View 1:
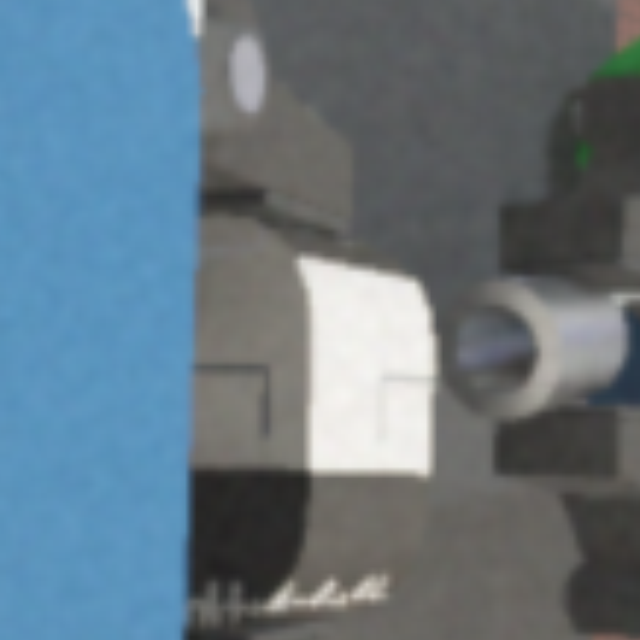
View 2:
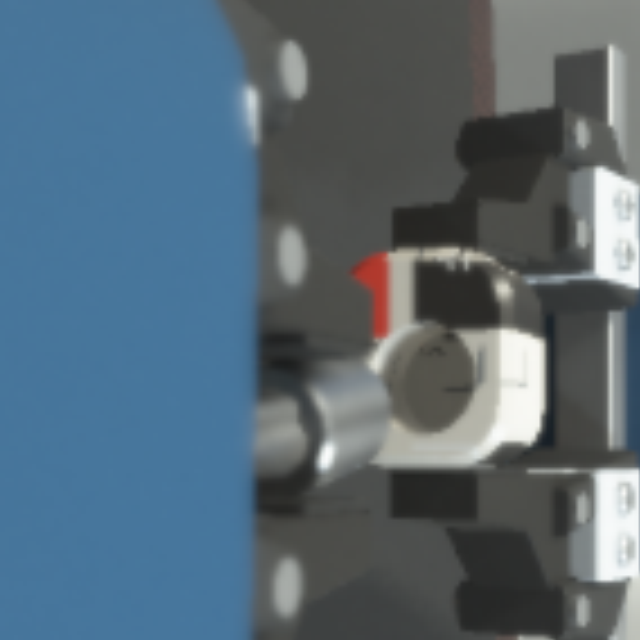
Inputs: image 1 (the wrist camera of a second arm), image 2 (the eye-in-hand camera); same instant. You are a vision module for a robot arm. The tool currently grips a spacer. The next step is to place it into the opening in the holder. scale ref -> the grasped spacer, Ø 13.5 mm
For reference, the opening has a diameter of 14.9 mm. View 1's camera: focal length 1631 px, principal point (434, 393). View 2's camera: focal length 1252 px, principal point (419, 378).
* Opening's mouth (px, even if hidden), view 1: (310, 391)
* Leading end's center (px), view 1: (497, 350)
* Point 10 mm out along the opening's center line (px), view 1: (378, 397)
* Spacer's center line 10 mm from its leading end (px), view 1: (543, 341)
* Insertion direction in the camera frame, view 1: [-0.51, -0.05, -0.86]
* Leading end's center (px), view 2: (333, 411)
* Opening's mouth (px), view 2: (422, 378)
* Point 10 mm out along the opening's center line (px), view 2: (394, 373)
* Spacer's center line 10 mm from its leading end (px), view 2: (292, 425)
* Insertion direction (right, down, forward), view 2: [0.34, 0.06, 0.94]
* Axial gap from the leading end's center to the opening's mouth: 30 mm
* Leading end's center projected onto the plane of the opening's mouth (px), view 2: (425, 420)
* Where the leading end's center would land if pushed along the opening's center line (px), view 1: (318, 323)

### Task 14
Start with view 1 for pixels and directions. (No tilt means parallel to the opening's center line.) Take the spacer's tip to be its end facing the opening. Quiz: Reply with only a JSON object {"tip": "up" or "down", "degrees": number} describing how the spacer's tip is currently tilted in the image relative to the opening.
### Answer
{"tip": "down", "degrees": 10}

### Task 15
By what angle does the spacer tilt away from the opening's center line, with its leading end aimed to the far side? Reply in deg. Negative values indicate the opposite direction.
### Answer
-2

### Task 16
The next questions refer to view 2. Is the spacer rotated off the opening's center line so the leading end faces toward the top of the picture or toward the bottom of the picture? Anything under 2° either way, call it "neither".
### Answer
Up

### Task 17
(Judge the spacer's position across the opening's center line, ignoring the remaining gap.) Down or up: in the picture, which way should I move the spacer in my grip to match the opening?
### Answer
up

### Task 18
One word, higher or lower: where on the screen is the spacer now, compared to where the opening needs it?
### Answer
lower
